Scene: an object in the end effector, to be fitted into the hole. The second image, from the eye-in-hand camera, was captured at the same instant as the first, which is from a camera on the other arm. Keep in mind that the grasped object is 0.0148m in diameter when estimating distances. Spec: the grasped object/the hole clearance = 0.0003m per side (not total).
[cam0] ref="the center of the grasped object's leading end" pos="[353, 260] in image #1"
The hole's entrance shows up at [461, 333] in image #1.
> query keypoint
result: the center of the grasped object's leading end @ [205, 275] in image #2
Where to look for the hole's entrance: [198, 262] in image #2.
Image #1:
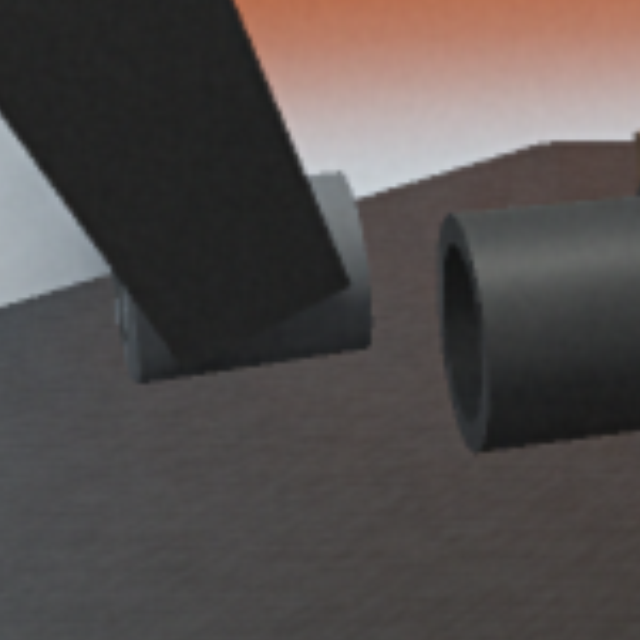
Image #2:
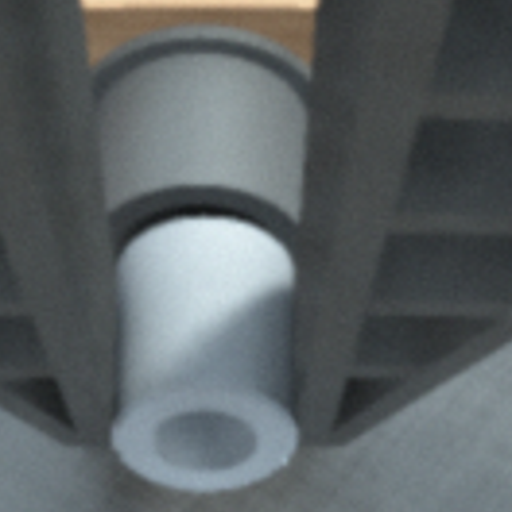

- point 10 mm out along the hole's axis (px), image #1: [337, 347]
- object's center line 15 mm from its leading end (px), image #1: [156, 287]
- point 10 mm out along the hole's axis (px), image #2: [197, 345]
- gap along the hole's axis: 8 mm
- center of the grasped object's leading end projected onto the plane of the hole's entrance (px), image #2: [206, 207]
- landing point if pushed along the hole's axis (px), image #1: [456, 250]

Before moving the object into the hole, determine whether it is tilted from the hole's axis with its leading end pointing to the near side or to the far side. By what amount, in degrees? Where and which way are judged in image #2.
near side, 2.4°

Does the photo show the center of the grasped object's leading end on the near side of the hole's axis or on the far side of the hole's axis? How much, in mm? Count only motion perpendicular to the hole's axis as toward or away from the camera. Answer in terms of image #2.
near side, 7 mm

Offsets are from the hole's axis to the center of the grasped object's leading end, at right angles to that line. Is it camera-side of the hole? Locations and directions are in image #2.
Yes.

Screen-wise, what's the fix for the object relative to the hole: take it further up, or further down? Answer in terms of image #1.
Take it further down on the screen.

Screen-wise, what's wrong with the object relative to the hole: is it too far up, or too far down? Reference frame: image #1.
It's too far up on the screen.

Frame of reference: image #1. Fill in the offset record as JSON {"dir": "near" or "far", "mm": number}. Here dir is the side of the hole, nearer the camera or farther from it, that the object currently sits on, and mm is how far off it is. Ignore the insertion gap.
{"dir": "near", "mm": 2}

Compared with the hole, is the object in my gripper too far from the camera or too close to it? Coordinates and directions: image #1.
It's too close to the camera.
